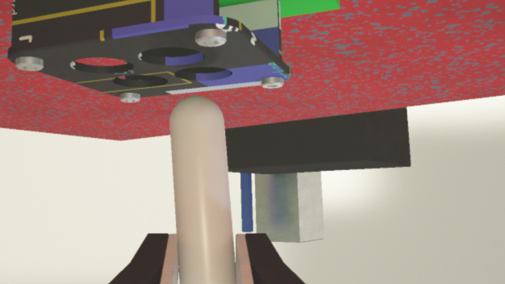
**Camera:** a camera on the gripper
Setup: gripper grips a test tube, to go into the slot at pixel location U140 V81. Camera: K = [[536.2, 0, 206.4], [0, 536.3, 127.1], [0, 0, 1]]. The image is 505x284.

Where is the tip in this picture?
(195, 96)
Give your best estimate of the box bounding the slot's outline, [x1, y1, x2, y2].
[112, 74, 168, 87]
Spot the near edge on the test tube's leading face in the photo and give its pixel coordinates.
(195, 95)
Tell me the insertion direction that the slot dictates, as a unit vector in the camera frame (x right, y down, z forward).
[-0.02, -0.99, 0.14]
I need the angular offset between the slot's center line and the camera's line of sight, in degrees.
77
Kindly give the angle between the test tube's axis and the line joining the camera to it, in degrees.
77
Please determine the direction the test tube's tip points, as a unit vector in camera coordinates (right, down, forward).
[-0.07, -0.98, 0.17]
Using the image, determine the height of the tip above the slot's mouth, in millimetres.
6.0
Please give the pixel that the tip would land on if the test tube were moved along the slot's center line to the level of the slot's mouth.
(194, 72)
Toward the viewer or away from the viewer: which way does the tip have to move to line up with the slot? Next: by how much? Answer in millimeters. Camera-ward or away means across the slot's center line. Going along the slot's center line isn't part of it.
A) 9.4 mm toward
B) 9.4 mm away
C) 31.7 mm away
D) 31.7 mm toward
B
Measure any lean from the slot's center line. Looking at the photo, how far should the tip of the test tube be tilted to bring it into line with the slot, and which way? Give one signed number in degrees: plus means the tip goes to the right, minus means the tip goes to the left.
3°
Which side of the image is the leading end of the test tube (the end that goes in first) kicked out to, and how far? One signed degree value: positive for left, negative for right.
3°
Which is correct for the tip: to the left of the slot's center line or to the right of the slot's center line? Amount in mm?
13.5 mm right
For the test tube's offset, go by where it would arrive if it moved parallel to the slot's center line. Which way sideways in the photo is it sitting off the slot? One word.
right
